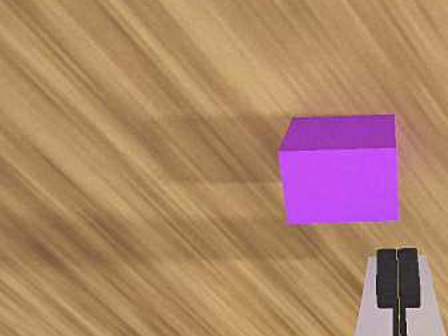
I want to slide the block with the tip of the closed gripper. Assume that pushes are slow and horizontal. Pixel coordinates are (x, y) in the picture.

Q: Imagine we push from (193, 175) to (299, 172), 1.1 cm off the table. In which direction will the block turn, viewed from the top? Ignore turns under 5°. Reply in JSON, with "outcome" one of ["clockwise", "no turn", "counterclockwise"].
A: {"outcome": "no turn"}

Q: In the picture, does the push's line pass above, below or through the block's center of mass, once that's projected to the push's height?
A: Through it

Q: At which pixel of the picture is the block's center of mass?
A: (343, 166)

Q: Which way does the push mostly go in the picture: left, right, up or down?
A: right
